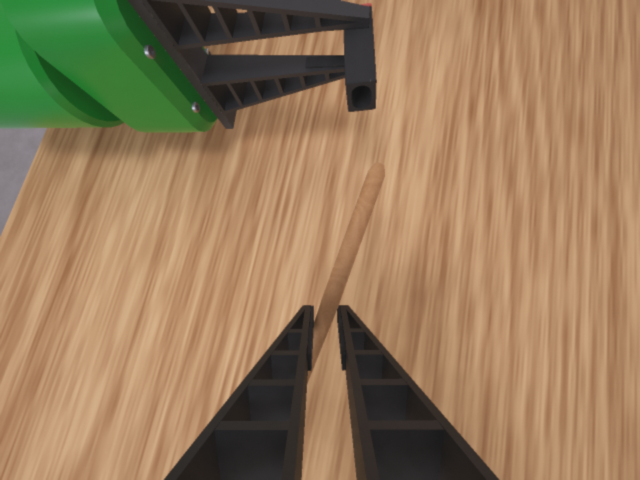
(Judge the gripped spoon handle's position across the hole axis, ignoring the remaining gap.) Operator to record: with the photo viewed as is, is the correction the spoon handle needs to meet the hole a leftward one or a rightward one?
Leftward

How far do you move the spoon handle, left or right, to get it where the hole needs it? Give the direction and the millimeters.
5 mm left

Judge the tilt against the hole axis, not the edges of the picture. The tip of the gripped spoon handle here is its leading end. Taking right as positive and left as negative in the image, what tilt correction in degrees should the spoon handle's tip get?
-22°

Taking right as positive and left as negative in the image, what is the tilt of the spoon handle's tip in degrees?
22°

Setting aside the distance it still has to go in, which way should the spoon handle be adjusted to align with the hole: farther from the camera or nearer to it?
Nearer

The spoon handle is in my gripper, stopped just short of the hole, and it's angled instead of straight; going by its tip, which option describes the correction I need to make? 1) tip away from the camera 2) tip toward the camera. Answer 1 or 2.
1

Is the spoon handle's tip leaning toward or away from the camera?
It's leaning toward the camera.

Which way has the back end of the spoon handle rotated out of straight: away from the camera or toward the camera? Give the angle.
Away from the camera, 7°

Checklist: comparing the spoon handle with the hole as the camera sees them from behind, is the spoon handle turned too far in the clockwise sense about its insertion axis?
Yes

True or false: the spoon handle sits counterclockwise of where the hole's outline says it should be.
False.
